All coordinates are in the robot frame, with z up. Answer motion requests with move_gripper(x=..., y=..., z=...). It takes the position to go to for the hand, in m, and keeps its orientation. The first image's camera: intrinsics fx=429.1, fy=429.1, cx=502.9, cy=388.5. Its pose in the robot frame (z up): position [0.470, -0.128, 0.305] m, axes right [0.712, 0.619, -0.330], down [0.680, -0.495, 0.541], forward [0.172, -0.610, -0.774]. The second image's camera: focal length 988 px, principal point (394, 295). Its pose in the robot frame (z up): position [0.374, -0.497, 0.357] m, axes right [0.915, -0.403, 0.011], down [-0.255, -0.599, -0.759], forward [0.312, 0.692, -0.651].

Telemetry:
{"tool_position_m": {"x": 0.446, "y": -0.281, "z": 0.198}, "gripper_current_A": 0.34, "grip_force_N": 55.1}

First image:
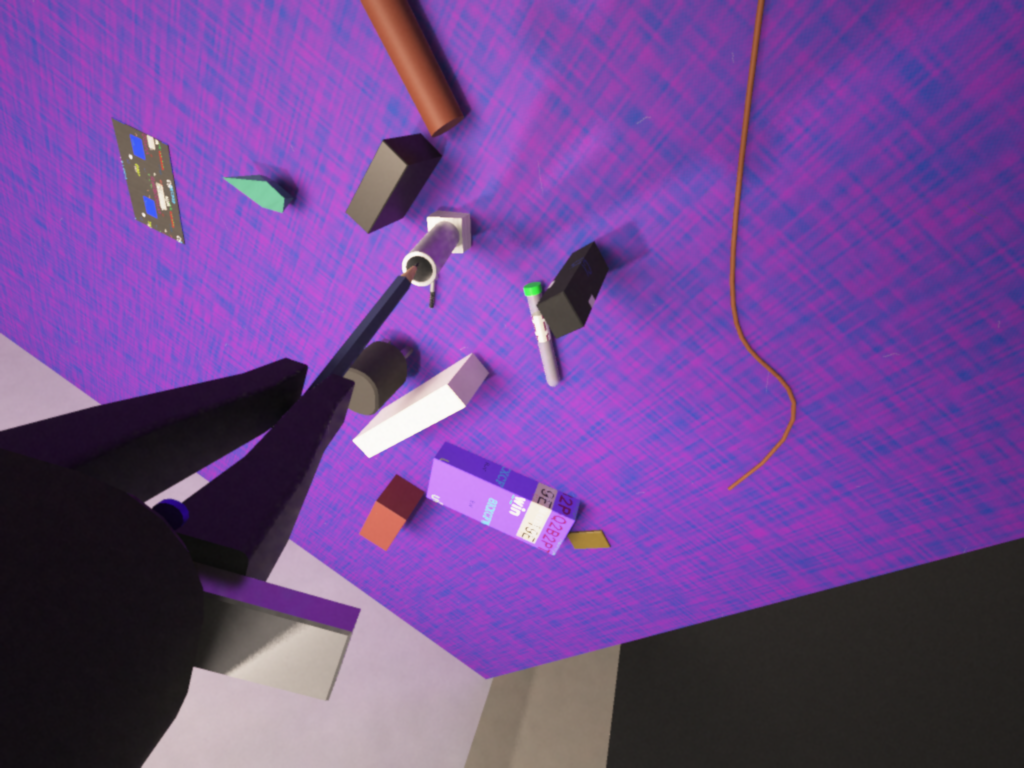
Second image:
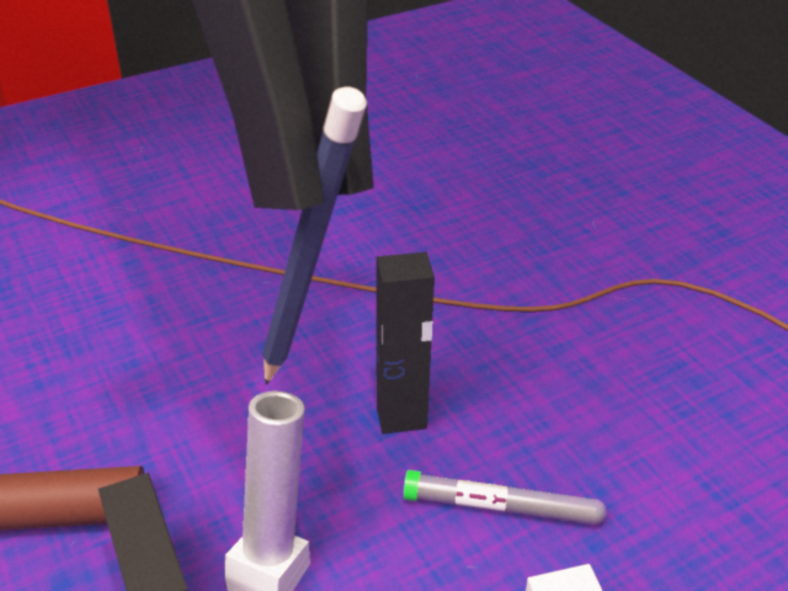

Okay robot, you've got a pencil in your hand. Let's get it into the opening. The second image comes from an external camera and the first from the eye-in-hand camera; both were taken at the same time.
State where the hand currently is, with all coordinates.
{"x": 0.446, "y": -0.281, "z": 0.198}
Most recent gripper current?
0.34 A
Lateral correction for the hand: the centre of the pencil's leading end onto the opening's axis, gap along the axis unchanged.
move_gripper(x=0.448, y=-0.286, z=0.198)
